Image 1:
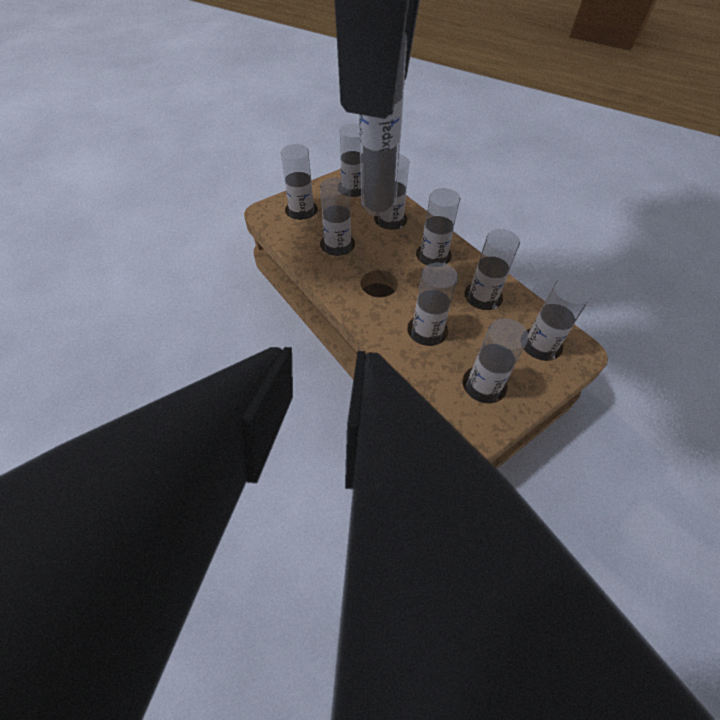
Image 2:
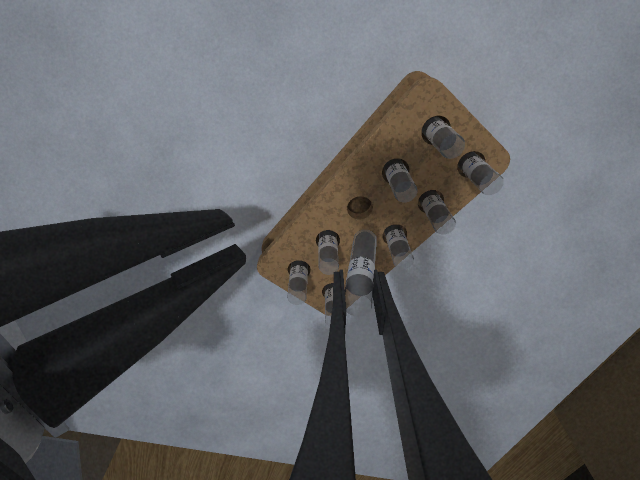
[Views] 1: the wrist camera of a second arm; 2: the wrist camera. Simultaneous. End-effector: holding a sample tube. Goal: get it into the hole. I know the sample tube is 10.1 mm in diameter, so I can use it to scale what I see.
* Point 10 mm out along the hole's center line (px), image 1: [380, 262]
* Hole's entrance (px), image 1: [379, 283]
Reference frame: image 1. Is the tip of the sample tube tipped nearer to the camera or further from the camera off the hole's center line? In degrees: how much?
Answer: Further, 9.6 degrees
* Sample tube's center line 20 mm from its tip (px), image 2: [362, 264]
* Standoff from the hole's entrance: 32.6 mm
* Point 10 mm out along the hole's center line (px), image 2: [361, 217]
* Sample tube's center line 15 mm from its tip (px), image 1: [379, 161]
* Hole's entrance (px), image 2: [359, 208]
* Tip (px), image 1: [378, 204]
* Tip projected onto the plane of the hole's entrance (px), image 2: [358, 205]
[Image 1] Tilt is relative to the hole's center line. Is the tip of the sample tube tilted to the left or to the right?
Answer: The tip is tilted to the right.
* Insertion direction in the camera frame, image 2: [0.00, -0.53, 0.85]
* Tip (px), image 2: [365, 238]
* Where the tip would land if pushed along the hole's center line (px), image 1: [374, 284]
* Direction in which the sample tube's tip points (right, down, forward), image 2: [0.17, -0.52, 0.83]
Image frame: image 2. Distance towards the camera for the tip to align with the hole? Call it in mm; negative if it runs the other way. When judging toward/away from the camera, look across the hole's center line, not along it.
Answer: -1.6
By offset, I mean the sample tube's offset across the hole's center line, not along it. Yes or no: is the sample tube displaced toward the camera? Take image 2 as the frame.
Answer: Yes
